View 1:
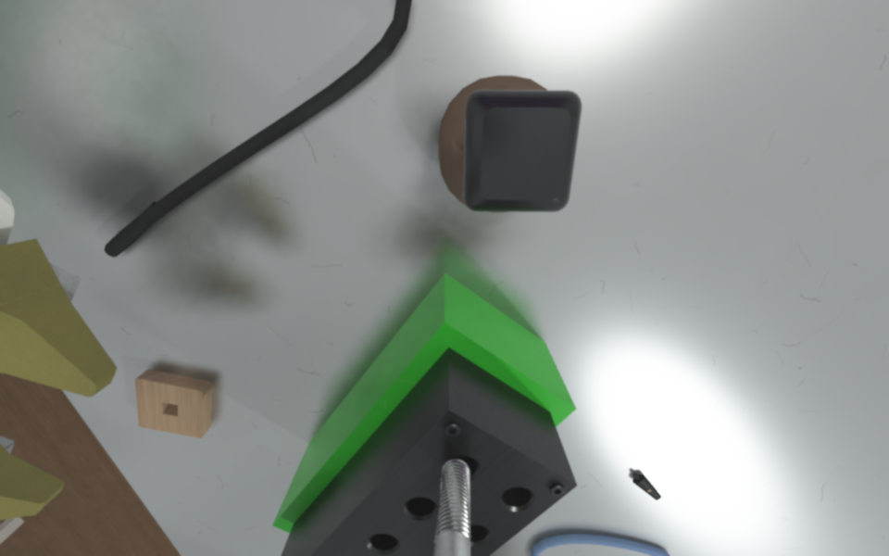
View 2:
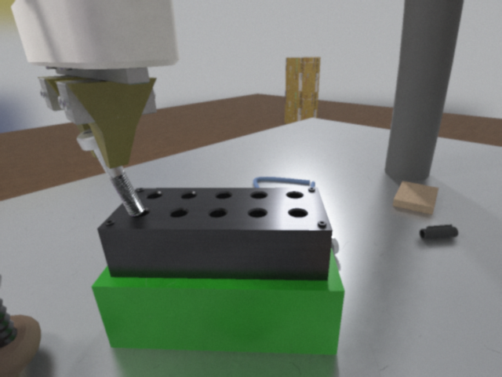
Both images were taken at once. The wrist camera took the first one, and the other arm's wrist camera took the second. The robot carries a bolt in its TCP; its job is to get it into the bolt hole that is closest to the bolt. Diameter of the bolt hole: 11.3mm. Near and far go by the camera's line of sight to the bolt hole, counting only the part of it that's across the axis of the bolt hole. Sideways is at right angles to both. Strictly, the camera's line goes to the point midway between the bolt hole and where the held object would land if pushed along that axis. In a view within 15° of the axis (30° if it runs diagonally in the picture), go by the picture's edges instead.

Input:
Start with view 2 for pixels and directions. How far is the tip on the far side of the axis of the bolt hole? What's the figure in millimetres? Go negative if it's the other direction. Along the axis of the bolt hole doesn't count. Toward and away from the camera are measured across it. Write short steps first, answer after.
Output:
View 2: tip at [137, 211], bolt hole at [140, 212]
View 1: tip at [456, 470], bolt hole at [462, 469]
Let g be the gap along the axis, d the offset away from view 2's camera, and s the offset to the right in view 2
s ≈ -1.9 mm
In view 2 it looks 1.0 mm out along the axis: 0.89 g + 0.45 d = 1.0
In view 1 it looks -2.2 mm across the axis (right is positive): 0.98 d - 0.21 s = -2.2
Solving: g = 2.5 mm, d = -2.7 mm
=> -2.7

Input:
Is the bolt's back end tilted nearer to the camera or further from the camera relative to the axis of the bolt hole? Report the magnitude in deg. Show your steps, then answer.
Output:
If it were straight, the bolt would be seen about 64° from end-on
It's seen about 59° from end-on
Its back end leans 64 - 59 = 5° nearer to the camera, so its tip points further from the camera
=> 5° nearer

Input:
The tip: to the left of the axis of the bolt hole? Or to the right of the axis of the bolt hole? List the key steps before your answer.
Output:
Tip at [137, 211], bolt hole at [140, 212]
Gap along the axis ≈ 2.5 mm
Pushed straight in, it lands at [137, 214]
Its miss has a component of 3.0 px to the left
Scale that way ≈ 1.6 px/mm
Offset = 3.0 / 1.6 = 1.9 mm
=> left
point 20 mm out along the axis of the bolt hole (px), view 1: [464, 524]
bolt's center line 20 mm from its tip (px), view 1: [453, 515]
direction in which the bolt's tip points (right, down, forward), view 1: [0.06, -0.15, 0.99]
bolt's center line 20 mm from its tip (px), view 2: [123, 187]
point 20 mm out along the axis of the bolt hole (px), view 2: [134, 185]
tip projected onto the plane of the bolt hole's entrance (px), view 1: [455, 464]

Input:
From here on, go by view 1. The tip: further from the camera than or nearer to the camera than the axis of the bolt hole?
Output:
nearer

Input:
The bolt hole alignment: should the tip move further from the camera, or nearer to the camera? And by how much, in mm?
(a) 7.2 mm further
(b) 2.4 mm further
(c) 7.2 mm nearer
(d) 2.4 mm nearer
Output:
b
